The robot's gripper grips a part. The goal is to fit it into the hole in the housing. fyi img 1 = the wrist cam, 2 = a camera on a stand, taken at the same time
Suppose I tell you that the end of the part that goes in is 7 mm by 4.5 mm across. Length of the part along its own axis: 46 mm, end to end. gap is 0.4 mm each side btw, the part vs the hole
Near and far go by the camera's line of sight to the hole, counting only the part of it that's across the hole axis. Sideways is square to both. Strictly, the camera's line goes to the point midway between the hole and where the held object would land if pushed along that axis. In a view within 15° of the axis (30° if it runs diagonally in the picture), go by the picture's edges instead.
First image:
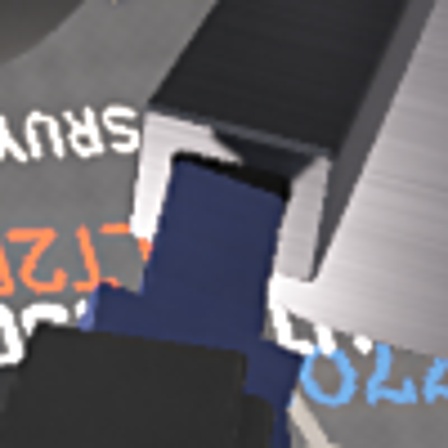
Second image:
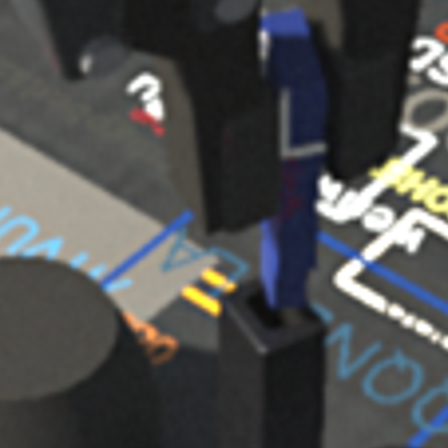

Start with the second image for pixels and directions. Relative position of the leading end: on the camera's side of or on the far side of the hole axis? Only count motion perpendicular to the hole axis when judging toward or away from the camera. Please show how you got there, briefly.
The second image: leading end at (283, 288), hole at (272, 308)
The first image: leading end at (218, 205), hole at (228, 197)
Let g be the gap along the axis, d the offset away from the second image's camera, and s the offset to the right in the second image
s ≈ 1.3 mm
In the second image it looks 2.5 mm out along the axis: 0.71 g + 0.7 d = 2.5
In the first image it looks -0.3 mm across the axis (right is positive): -0.97 d + 0.23 s = -0.3
Solving: g = 2.9 mm, d = 0.6 mm
So: Far side

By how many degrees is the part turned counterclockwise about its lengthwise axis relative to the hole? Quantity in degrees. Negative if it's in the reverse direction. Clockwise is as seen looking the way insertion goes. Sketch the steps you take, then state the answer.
Across its leading end, its midline runs from (266, 291) to (301, 284)
Matched to the hole, that would run from (268, 295) to (299, 281)
So it's rolled about 15° clockwise
So: -15

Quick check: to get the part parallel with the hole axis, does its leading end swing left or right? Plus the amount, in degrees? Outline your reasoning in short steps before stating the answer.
Leading end at (283, 288)
30 mm back along its center line: (289, 139)
If it were straight, that would be at (288, 101)
The difference has a component of 1.5 px right
At about 8.64 px/mm, that's 1.5 / 8.64 = 0.2 mm
Its rear end leans asin(0.2 / 30) = 0° that way
So: 0°

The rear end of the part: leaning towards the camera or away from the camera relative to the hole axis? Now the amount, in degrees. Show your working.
Leading end at (283, 288)
30 mm back along its center line: (289, 139)
If it were straight, that would be at (288, 101)
The difference has a component of 34.0 px towards the camera
At about 5.72 px/mm, that's 34.0 / 5.72 = 5.9 mm
Its rear end leans asin(5.9 / 30) = 11° that way, so its leading end points away from the camera
So: 11° towards

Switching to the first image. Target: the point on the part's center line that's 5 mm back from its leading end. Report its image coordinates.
(205, 264)

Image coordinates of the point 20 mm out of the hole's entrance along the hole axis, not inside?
(108, 417)

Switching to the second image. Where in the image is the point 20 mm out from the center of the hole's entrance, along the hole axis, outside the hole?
(275, 188)

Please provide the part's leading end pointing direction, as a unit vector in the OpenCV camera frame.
[0.00, 0.51, 0.86]

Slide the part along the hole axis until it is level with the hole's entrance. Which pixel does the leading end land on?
(283, 305)

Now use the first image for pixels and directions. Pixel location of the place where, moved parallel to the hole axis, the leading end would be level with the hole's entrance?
(233, 178)

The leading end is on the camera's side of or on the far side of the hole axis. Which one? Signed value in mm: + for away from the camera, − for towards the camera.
-1.4

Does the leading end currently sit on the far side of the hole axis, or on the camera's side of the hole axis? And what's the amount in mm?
1.4 mm to the camera's side

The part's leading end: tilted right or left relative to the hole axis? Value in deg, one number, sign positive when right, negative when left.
-11
